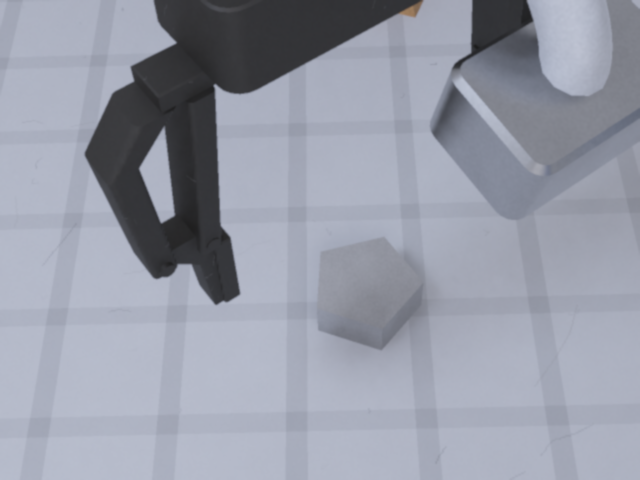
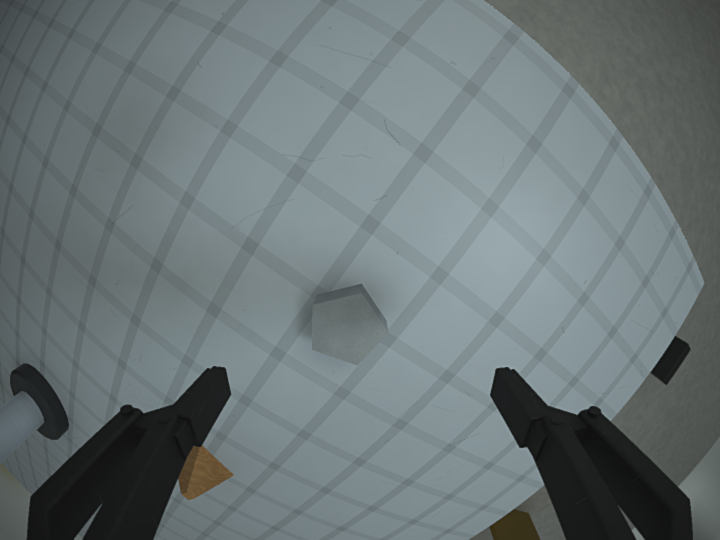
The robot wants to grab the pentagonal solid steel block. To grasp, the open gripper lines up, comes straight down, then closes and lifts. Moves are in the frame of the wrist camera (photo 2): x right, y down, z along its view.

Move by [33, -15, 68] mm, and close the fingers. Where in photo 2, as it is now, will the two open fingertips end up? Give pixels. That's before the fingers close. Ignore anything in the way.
[331, 318] and [499, 315]

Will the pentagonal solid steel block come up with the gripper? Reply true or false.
false

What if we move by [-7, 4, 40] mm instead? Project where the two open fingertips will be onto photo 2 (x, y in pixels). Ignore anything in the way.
[247, 361] and [447, 364]

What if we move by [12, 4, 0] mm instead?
[259, 392] and [518, 387]

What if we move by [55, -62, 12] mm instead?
[375, 216] and [589, 225]

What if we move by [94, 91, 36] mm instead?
[439, 503] and [580, 474]

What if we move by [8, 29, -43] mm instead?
[216, 517] and [552, 506]

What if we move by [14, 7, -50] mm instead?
[209, 477] and [598, 454]

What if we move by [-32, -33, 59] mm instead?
[215, 285] and [393, 287]
